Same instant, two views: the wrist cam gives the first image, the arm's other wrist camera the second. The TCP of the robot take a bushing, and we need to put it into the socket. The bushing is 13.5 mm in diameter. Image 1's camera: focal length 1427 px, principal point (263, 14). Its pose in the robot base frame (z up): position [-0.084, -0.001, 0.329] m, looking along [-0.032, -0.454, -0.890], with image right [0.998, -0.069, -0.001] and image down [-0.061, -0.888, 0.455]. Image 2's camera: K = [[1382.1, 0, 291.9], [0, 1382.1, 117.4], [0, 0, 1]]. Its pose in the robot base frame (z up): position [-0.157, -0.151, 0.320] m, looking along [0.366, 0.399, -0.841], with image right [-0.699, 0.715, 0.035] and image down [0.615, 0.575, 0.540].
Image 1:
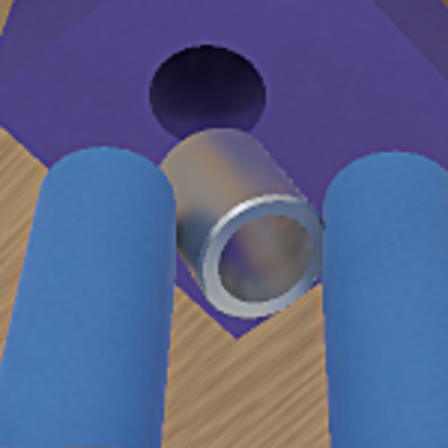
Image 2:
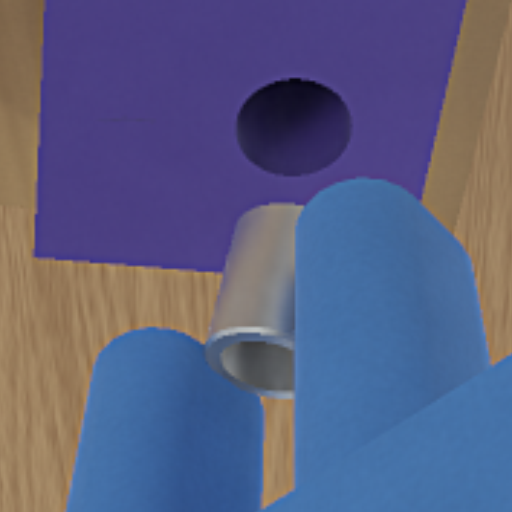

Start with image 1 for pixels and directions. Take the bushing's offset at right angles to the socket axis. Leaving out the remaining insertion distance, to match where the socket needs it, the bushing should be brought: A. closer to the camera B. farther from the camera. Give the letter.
B
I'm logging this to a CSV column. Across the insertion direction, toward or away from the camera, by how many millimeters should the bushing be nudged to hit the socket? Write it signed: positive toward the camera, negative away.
-0.9
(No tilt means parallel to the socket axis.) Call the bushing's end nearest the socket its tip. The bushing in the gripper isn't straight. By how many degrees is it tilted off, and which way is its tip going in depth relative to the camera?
6°, tip away from the camera
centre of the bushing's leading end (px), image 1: (212, 186)
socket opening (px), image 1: (207, 96)
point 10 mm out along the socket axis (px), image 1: (204, 142)
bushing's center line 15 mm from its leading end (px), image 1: (264, 257)
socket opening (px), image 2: (293, 128)
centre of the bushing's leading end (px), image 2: (296, 242)
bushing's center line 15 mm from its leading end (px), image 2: (268, 364)
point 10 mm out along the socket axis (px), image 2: (297, 177)
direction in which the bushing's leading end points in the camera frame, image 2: [0.19, -0.76, 0.63]
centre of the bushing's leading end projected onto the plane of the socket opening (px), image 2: (290, 138)
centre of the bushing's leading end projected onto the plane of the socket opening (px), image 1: (218, 90)
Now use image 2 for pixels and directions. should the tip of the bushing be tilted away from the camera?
yes
